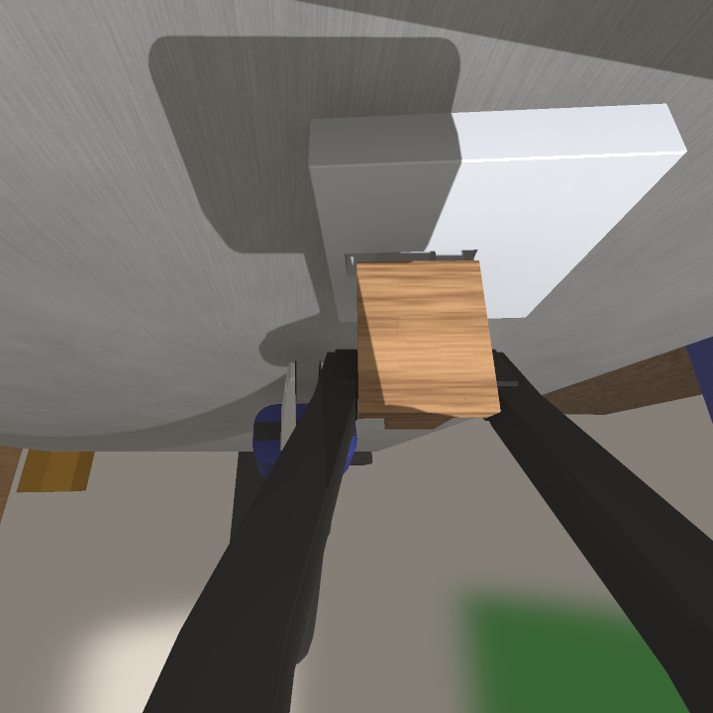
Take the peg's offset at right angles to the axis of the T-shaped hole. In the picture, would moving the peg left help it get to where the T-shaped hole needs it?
Yes

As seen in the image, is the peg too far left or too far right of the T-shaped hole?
Too far right

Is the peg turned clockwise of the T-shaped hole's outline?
Yes.
